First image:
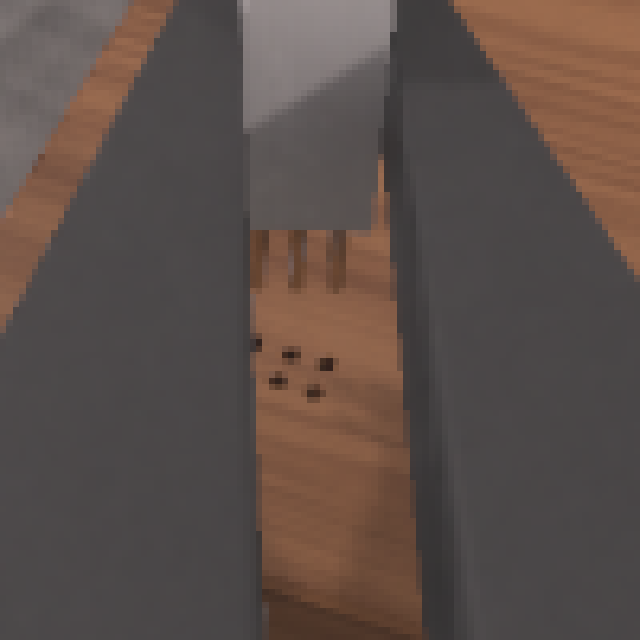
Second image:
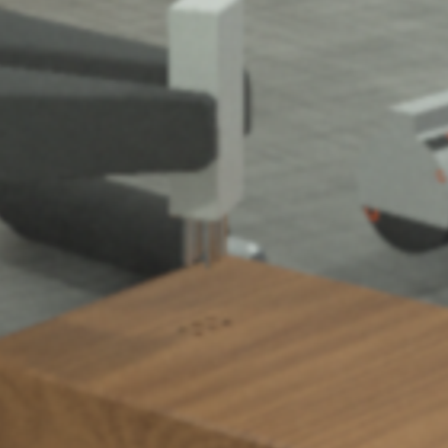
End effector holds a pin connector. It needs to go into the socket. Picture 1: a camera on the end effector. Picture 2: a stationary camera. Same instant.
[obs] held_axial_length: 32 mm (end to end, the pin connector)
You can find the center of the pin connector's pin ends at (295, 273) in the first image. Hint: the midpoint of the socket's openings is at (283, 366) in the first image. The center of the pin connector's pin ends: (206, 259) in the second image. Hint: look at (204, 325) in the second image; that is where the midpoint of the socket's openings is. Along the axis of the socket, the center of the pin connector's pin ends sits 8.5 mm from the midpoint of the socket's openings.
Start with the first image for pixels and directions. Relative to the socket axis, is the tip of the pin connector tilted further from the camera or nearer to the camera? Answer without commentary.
Nearer

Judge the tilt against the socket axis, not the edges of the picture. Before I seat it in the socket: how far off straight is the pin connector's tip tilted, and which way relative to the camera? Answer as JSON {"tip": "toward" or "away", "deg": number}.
{"tip": "toward", "deg": 3}

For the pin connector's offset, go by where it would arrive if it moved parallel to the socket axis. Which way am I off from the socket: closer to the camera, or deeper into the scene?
Deeper into the scene.

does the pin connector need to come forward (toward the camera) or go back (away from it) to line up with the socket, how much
forward, 0.8 mm

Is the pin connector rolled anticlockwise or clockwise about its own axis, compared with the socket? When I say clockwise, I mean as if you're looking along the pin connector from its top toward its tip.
Anticlockwise

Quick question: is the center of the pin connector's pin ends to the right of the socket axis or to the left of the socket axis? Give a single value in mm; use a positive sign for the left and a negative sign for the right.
-0.5

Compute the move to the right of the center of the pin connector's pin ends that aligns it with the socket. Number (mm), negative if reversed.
-0.5

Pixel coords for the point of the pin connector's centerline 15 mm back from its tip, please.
(308, 99)

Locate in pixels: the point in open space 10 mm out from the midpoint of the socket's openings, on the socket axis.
(288, 265)

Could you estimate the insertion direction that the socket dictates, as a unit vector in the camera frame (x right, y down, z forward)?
[0.03, 0.73, 0.68]

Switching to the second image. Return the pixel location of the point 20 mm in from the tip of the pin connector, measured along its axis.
(206, 98)

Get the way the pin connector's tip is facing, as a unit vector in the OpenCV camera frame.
[0.03, 0.98, 0.21]

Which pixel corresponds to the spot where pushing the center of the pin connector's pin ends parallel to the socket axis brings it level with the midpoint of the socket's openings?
(208, 327)

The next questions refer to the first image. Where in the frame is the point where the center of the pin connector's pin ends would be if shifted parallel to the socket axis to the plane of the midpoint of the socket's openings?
(291, 358)

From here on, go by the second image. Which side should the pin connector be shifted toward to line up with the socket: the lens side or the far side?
the far side

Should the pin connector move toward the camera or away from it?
away
